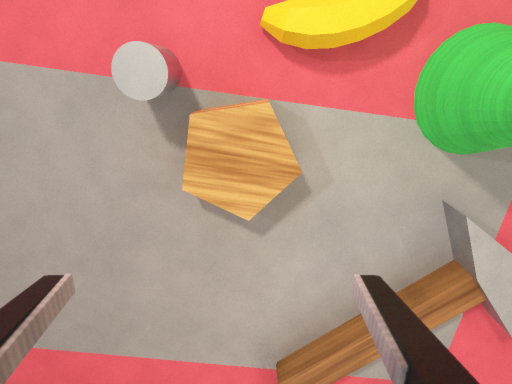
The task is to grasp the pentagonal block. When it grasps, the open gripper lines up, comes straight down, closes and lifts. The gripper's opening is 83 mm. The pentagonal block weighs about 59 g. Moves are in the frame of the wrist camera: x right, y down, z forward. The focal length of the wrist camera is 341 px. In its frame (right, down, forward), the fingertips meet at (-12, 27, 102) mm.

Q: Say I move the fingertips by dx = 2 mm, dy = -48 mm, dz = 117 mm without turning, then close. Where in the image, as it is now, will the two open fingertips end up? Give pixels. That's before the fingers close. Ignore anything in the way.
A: (175, 158) and (304, 160)

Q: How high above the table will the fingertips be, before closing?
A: 21 mm

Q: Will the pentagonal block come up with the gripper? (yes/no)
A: yes

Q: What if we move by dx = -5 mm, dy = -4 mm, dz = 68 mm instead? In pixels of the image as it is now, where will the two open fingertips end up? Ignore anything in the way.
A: (137, 237) and (304, 238)

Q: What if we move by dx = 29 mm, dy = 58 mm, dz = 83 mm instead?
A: (209, 348) and (361, 348)

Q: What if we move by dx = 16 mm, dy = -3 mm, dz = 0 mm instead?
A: (129, 272) and (405, 273)

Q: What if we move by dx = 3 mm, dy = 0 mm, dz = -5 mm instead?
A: (78, 286) and (368, 286)

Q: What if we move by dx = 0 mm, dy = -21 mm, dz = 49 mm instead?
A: (133, 205) and (321, 206)

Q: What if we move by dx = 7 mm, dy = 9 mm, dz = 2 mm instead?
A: (99, 311) and (372, 310)

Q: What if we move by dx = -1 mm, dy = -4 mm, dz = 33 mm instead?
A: (116, 250) and (326, 251)
